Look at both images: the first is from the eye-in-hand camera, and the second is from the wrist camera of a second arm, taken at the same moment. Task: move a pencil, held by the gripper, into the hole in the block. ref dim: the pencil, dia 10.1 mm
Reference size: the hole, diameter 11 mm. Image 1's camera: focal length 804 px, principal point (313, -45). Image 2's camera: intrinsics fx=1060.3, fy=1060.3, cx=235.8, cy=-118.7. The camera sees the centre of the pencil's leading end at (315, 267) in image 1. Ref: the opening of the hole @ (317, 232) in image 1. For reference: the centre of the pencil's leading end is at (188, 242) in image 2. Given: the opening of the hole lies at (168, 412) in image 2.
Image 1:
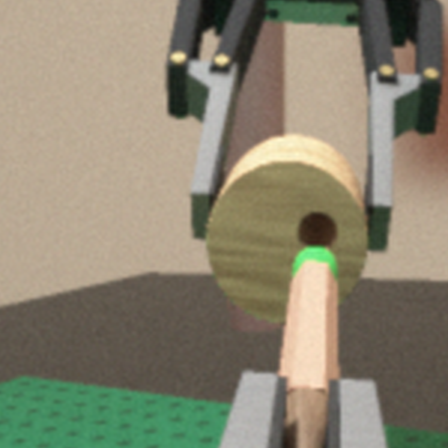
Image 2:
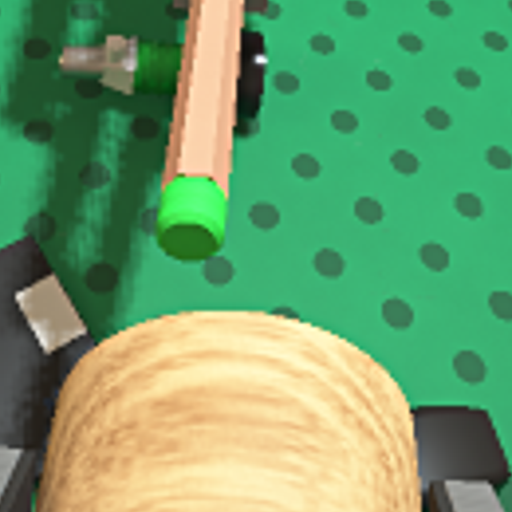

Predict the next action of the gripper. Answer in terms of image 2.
It's lined up and straight, so push it straight in.
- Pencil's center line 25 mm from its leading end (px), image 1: (312, 310)
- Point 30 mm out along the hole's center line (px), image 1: (315, 272)
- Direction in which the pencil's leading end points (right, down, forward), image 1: [0.02, 0.03, 1.00]
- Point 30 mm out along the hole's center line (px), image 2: (190, 224)
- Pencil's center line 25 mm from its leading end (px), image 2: (202, 124)
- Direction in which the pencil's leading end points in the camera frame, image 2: [-0.05, 0.47, -0.88]
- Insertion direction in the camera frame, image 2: [-0.05, 0.47, -0.88]
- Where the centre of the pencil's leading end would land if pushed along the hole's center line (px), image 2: (168, 412)
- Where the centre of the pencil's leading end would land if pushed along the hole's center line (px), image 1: (317, 232)
